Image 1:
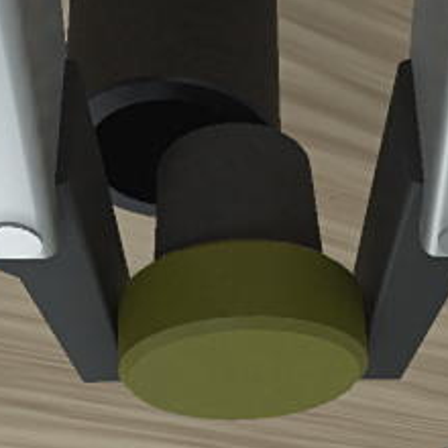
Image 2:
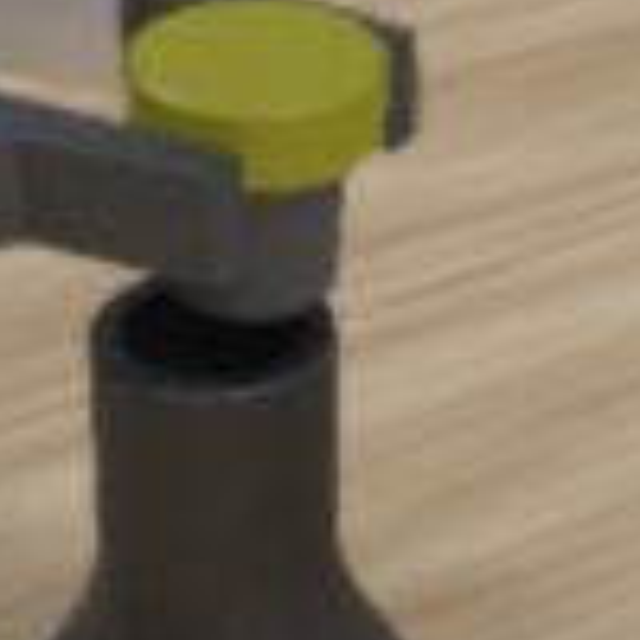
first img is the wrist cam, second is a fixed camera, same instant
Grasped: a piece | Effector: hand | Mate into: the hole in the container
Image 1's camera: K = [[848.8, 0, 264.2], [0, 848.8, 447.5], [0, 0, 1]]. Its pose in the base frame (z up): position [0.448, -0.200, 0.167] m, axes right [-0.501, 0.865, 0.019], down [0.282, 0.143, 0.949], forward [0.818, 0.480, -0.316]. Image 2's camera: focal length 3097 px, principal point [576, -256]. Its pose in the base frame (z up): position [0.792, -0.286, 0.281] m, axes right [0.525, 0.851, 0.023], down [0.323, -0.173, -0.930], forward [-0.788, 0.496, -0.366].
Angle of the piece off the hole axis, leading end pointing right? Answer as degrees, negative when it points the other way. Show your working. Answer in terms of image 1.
Leading end at [234, 174]
20 mm back along its center line: [241, 322]
If it were straight, that would be at [236, 322]
The difference has a component of 5.8 px right
At about 8.74 px/mm, that's 5.8 / 8.74 = 0.7 mm
Its back end leans asin(0.7 / 20) = 2° that way, so its leading end points left
Answer: -2
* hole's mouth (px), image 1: [172, 158]
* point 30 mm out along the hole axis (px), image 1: [167, 384]
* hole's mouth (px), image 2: [213, 325]
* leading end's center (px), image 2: [253, 274]
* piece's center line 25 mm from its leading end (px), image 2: [256, 68]
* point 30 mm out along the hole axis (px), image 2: [207, 77]
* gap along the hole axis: 2.3 mm
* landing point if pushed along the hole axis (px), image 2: [253, 293]
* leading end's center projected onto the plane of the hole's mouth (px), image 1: [234, 157]
